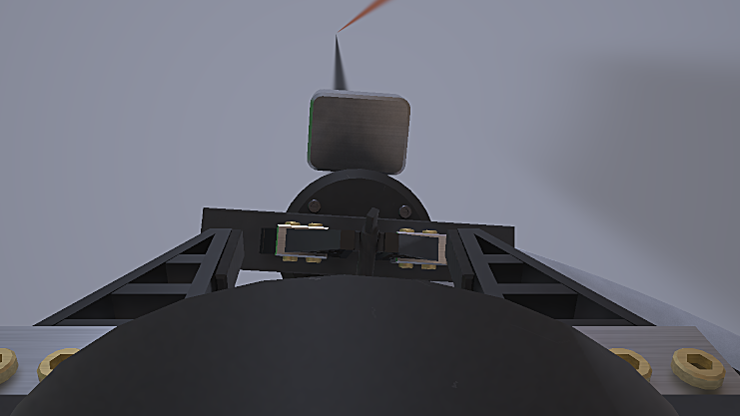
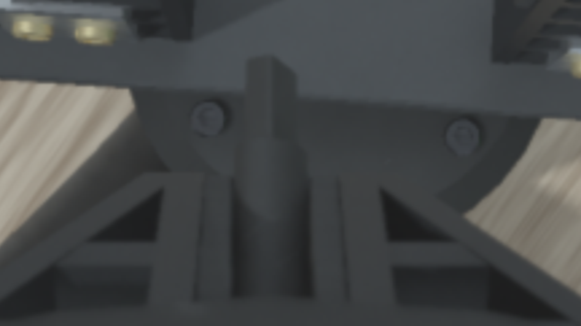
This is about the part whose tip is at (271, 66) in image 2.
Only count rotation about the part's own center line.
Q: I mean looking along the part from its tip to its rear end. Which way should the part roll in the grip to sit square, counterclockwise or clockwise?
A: counterclockwise
